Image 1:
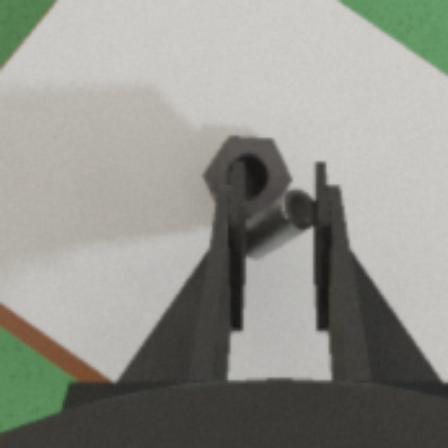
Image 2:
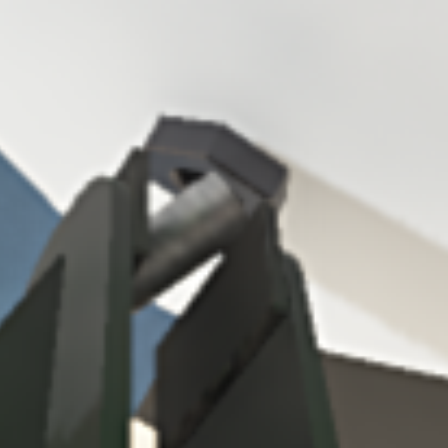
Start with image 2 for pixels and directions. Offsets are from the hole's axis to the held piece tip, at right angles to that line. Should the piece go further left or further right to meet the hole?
left
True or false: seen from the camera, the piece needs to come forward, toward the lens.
False
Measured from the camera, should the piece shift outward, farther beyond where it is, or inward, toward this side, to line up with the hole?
Outward
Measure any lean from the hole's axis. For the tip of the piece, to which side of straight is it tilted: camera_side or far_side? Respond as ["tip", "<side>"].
["tip", "camera_side"]
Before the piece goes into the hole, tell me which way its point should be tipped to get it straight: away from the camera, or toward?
Away
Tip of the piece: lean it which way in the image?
Left
